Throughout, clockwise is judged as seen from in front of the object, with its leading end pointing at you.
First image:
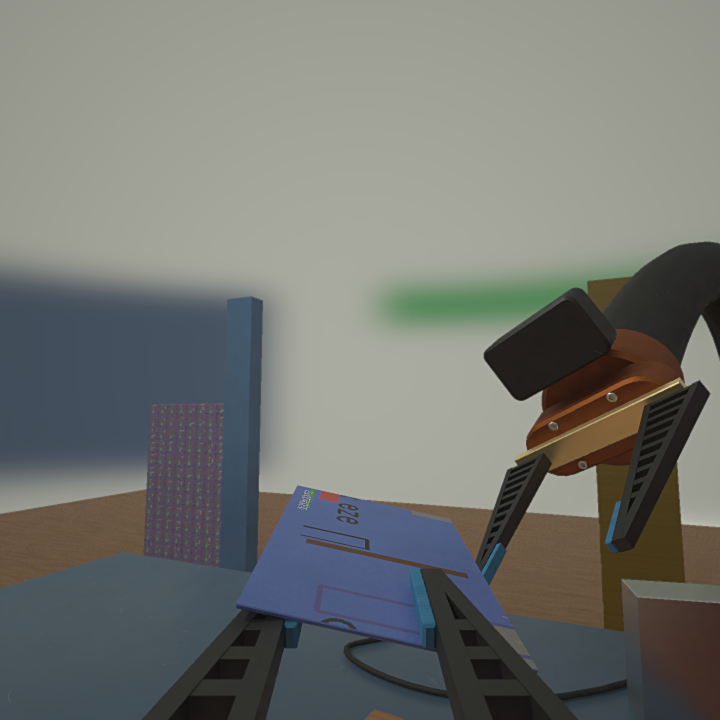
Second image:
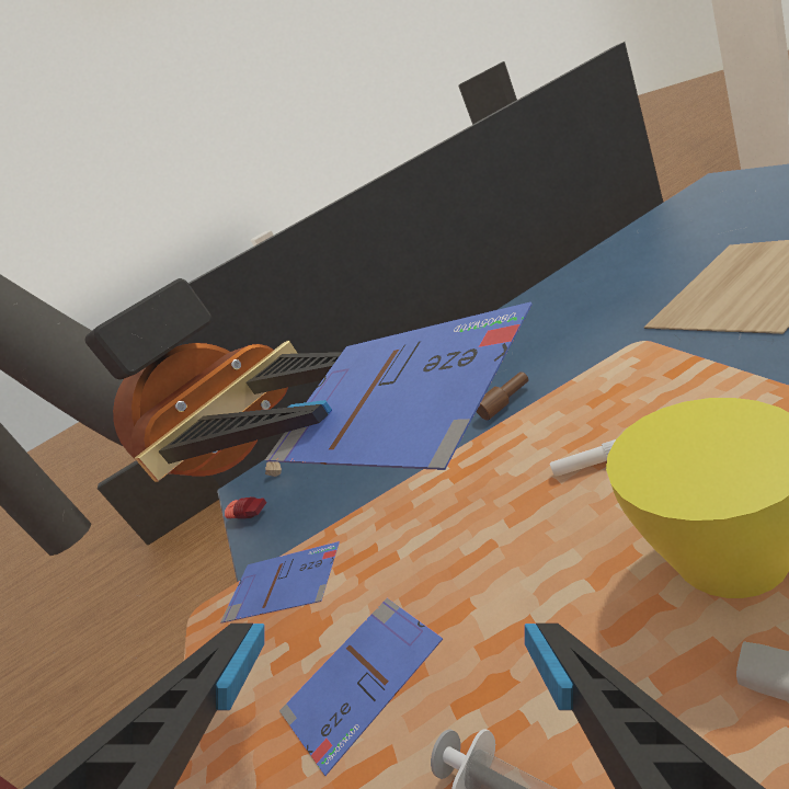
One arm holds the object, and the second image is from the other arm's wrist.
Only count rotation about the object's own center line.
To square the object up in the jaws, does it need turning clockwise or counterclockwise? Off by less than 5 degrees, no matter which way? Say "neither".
Clockwise
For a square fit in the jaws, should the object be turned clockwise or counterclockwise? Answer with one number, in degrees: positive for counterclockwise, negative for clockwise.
-12
